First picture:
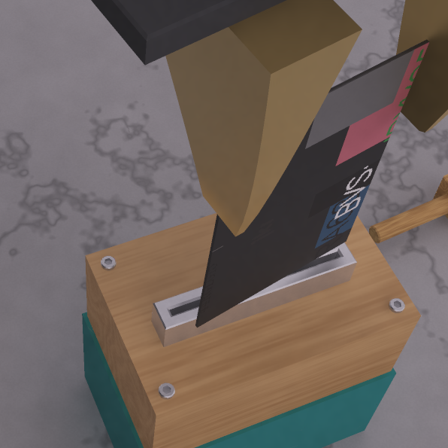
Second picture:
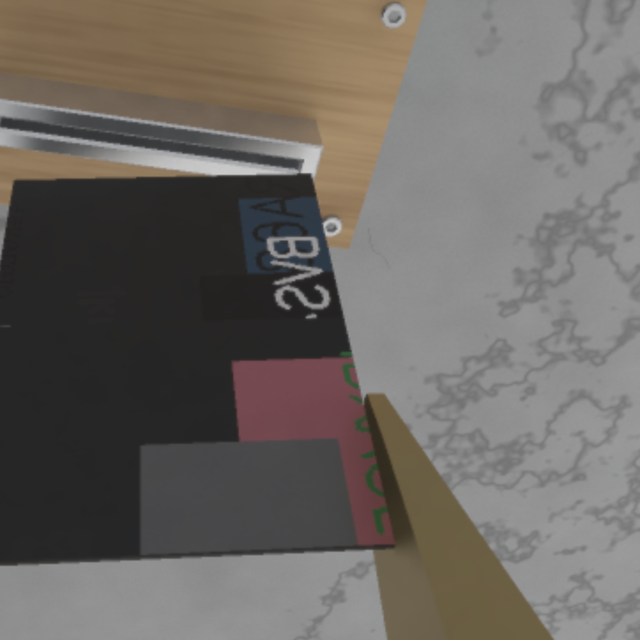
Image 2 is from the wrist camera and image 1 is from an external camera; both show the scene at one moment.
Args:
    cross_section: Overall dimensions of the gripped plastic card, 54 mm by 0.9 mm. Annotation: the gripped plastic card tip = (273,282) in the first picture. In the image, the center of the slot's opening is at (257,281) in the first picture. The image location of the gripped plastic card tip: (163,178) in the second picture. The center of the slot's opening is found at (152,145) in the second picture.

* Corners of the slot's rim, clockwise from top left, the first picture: (170,308), (336,250), (340,256), (173,314)
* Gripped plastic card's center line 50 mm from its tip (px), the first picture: (304,183)
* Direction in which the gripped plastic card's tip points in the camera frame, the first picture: [-0.06, 0.53, 0.84]
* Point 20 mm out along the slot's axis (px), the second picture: (154,203)
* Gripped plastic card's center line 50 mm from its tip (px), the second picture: (169,360)
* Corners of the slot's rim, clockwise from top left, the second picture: (1,118), (298,161), (296,171), (0,129)
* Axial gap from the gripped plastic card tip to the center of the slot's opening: 4.2 mm
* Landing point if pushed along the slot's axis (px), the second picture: (163,166)
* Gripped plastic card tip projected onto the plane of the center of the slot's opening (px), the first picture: (271,289)

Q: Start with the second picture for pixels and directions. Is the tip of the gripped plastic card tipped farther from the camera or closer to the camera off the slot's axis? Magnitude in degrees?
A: Closer, 2°

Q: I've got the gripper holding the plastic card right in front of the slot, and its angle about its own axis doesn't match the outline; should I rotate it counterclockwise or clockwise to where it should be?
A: Rotate it 11° clockwise.

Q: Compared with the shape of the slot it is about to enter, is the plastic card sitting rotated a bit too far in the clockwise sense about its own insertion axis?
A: No

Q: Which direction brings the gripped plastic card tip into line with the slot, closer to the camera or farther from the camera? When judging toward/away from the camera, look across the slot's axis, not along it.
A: Closer

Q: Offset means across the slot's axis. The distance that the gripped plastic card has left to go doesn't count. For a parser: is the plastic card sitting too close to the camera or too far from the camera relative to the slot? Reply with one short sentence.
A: It is too far from the camera.

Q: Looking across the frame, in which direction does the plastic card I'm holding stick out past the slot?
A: To the right.

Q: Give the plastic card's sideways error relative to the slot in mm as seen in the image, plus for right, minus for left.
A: +1.8 mm

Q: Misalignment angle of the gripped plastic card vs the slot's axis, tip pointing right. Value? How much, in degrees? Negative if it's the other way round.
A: 1

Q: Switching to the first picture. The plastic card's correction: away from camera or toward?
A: Away from the camera.

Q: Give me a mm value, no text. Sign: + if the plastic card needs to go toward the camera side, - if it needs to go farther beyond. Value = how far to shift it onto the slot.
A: -1.5

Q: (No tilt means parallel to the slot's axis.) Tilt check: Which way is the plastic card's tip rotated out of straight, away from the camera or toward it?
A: The tip is rotated 2° away from the camera.
